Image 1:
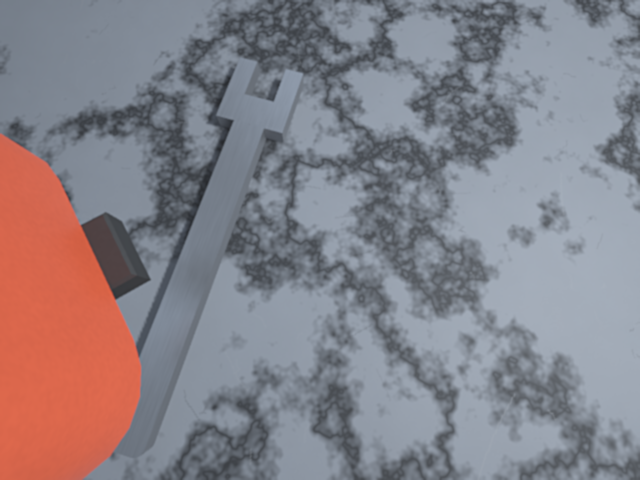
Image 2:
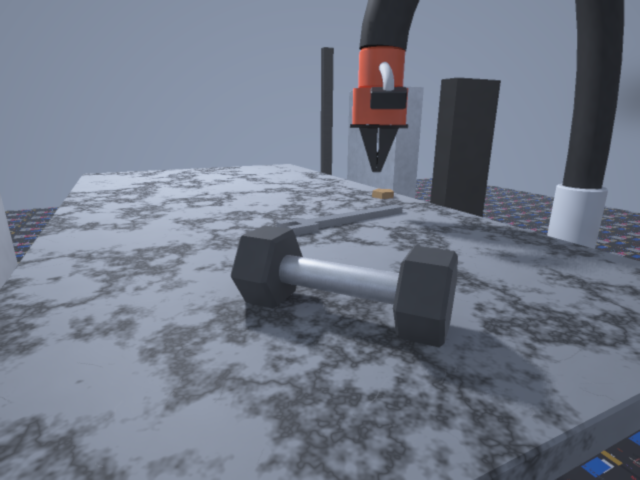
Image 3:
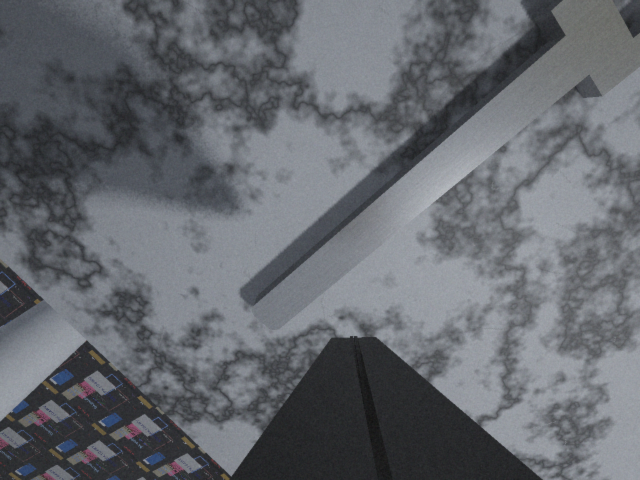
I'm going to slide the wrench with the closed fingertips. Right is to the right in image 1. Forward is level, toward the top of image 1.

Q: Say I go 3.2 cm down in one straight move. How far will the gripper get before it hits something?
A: All the way
